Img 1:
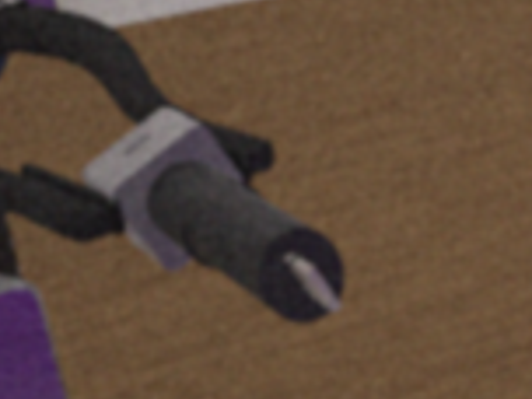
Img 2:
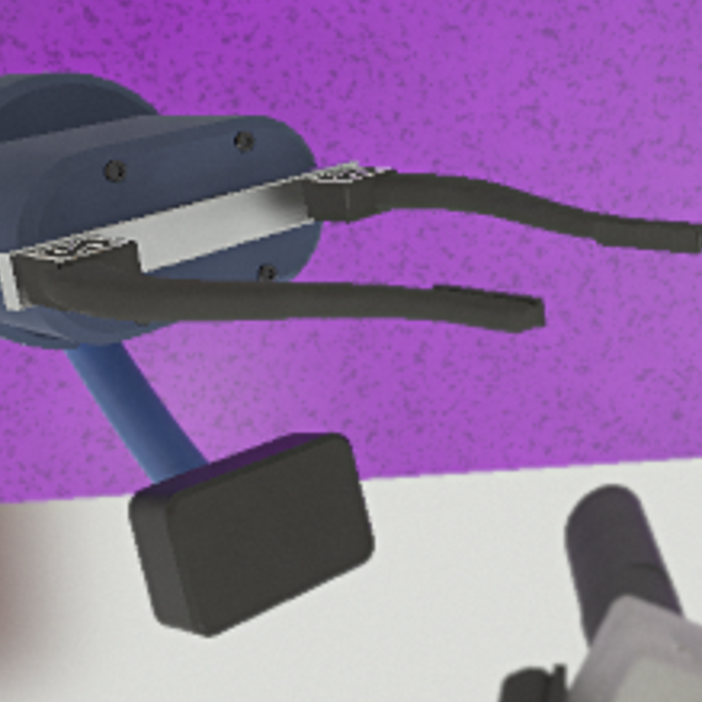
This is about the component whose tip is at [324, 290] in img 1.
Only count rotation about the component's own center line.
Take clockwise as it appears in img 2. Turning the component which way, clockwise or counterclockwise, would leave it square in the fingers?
Counterclockwise

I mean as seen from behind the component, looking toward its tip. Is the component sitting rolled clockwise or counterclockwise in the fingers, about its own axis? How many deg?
24° clockwise

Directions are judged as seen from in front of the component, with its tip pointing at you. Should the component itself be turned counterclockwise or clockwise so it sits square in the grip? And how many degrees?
24° clockwise

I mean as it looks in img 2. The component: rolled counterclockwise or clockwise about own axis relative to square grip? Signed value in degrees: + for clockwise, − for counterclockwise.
24
